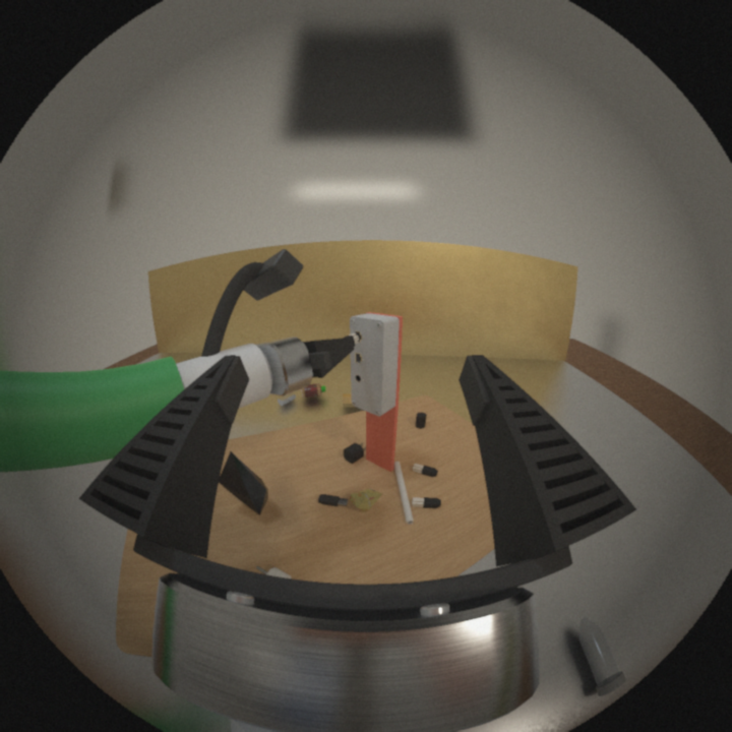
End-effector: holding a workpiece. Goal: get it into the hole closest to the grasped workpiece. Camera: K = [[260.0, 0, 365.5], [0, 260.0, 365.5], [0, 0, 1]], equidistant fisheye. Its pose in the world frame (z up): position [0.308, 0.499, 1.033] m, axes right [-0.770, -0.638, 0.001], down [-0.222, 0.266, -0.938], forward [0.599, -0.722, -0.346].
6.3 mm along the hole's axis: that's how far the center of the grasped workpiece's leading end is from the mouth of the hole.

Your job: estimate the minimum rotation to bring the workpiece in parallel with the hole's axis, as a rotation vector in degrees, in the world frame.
[0, 0, -23]

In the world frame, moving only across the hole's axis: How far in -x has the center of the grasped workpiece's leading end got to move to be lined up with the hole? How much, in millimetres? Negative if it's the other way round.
0.0

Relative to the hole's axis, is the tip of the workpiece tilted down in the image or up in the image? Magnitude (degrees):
Hard to tell from this view: somewhere between 13 degrees up and 23 degrees down. A closer look or another angle would help.

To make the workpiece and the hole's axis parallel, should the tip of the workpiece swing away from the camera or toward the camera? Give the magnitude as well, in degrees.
Hard to tell from this view: somewhere between 31 degrees toward and 5 degrees away. I'd look again from closer, or from another side.

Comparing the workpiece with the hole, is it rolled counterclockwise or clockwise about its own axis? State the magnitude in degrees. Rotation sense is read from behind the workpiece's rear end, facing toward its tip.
Unclear from this view: somewhere between 5 degrees clockwise and 29 degrees counterclockwise. A closer look or another angle would help.

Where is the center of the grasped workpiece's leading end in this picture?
[354, 338]

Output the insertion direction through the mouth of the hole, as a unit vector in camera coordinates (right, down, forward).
[0.64, -0.27, 0.72]

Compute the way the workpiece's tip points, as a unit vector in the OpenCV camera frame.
[0.29, -0.33, 0.90]
